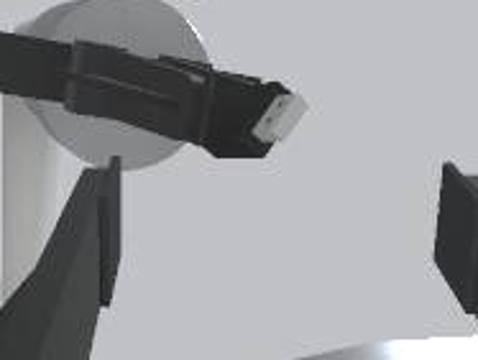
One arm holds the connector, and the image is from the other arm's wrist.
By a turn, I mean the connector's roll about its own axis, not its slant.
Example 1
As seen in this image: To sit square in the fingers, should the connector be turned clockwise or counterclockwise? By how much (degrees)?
30 deg counterclockwise
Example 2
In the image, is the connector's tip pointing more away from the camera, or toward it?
toward
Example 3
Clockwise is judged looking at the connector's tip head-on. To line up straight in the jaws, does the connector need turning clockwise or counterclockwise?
counterclockwise
